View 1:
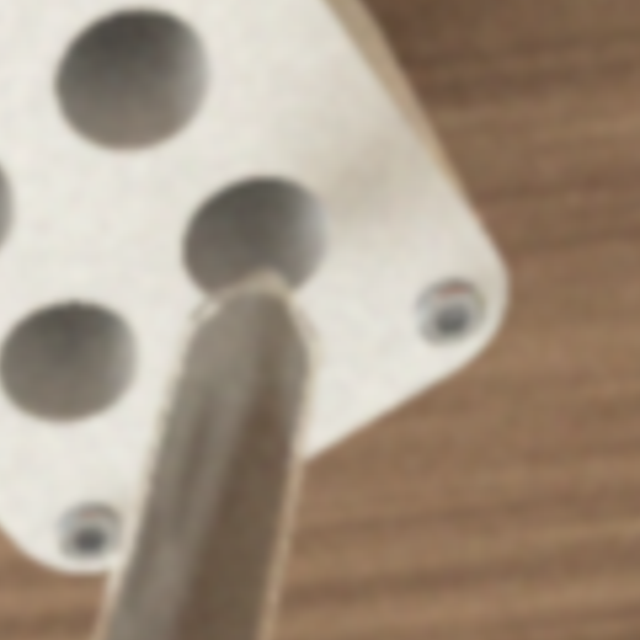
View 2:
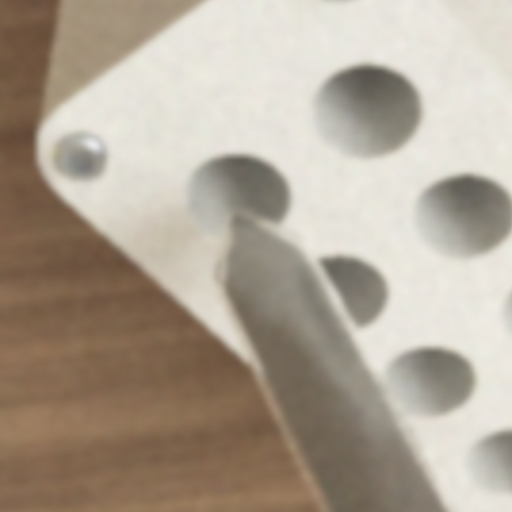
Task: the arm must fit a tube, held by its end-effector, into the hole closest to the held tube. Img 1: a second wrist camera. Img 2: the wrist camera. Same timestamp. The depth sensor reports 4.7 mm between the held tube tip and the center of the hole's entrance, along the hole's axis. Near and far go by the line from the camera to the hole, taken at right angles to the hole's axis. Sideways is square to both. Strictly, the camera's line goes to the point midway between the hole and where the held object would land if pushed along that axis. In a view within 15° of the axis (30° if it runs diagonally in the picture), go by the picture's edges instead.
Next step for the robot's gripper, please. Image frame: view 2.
Swing the tube's tail end 18° left and 3° away from the camera, pivoting on its tip. Shift the tube 0.8 mm away from the camera. Then slide it straight in.
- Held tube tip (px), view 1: [265, 283]
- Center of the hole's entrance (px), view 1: [256, 242]
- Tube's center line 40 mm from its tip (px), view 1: [187, 614]
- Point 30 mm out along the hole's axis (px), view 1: [339, 466]
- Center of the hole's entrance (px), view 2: [237, 198]
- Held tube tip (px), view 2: [237, 219]
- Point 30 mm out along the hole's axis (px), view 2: [232, 390]
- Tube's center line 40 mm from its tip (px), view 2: [367, 469]
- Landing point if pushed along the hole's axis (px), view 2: [237, 192]
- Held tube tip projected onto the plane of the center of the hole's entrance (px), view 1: [253, 251]
